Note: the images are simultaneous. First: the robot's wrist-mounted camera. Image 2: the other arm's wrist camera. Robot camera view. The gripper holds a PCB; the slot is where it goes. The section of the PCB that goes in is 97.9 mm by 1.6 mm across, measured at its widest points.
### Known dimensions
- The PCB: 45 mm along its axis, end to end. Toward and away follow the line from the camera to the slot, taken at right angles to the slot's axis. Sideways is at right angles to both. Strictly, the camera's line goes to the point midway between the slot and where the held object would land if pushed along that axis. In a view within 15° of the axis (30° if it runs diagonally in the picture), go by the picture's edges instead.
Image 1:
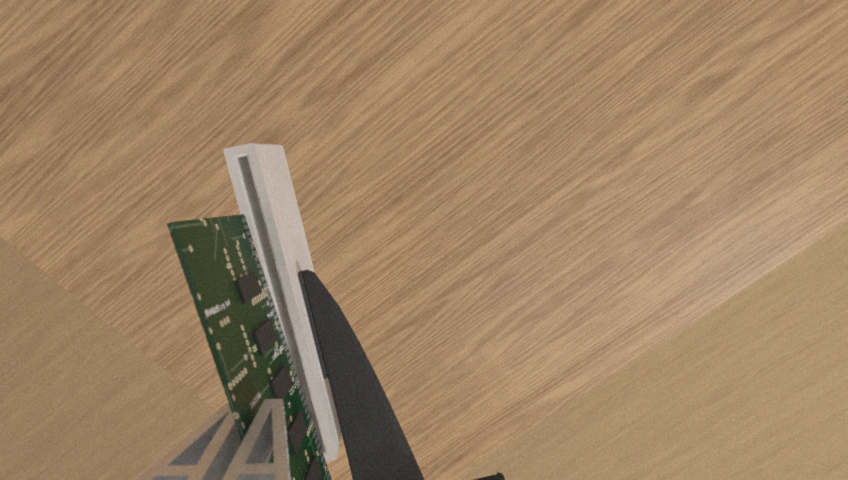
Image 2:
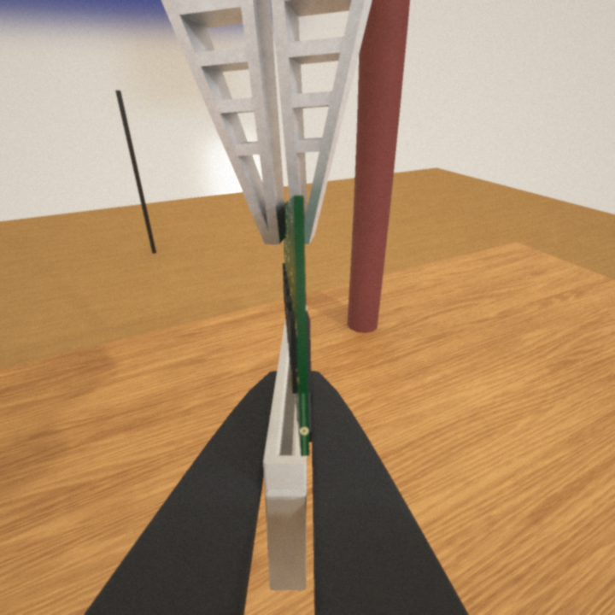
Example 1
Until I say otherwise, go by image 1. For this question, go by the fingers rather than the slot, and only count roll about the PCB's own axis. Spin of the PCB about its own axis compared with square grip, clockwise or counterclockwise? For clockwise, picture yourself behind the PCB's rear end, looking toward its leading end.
Counterclockwise
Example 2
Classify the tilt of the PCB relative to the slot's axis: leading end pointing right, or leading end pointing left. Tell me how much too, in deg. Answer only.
4.3 degrees right
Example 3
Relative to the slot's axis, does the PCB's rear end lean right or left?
Left
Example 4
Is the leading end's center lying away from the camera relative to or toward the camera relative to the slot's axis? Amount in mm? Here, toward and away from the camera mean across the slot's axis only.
11.2 mm away
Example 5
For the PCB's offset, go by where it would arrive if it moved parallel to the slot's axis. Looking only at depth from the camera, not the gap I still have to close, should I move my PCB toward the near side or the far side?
Toward the near side.
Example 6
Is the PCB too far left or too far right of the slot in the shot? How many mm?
Right, 10.9 mm
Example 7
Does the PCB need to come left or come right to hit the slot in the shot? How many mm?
Left, 10.9 mm
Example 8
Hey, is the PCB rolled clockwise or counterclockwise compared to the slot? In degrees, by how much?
4.7 degrees counterclockwise
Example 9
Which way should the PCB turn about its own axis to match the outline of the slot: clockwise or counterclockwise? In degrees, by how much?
4.7 degrees clockwise
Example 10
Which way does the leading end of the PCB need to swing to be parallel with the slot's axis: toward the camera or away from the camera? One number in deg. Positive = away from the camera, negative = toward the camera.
-2.9
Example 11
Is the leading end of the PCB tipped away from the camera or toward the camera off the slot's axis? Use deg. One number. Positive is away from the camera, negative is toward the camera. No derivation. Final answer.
+2.9
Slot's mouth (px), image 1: (283, 313)
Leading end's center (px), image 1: (292, 368)
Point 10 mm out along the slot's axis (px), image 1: (275, 323)
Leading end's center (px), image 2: (293, 356)
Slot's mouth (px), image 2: (293, 354)
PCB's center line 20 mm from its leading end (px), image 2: (290, 291)
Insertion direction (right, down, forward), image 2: [0.00, 0.94, 0.33]
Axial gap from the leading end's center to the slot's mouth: 7.3 mm
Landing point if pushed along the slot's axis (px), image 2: (293, 377)
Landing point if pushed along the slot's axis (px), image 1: (297, 358)
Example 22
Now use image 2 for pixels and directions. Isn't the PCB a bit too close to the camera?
Yes
